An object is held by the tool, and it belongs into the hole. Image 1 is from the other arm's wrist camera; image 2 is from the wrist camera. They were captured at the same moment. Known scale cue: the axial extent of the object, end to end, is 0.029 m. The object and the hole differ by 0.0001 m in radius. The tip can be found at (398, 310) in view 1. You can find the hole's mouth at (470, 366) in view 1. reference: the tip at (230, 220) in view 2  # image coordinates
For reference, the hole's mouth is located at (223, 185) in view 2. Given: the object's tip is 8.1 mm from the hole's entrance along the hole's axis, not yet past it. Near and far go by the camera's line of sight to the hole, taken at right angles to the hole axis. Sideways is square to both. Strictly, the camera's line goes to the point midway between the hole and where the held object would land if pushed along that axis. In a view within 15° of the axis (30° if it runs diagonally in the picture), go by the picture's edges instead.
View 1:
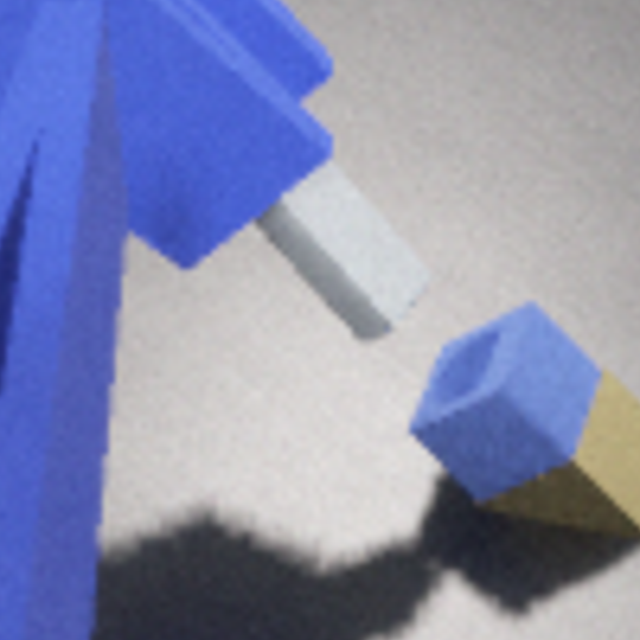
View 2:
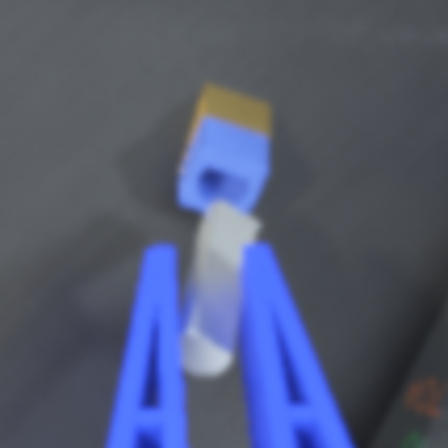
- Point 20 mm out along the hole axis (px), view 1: (302, 196)
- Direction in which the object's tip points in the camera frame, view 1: [0.64, 0.74, 0.22]
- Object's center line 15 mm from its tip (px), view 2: (216, 284)
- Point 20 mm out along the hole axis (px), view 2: (219, 268)
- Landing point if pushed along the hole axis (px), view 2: (231, 188)
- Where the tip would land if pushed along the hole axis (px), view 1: (466, 378)

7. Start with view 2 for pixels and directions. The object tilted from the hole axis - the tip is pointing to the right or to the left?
Right

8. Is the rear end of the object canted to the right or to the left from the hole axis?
Left

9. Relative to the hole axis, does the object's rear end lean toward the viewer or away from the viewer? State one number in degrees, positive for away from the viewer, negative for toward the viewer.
-1

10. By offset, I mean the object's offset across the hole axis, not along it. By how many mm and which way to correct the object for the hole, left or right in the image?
1.4 mm left

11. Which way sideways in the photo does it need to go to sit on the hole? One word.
left
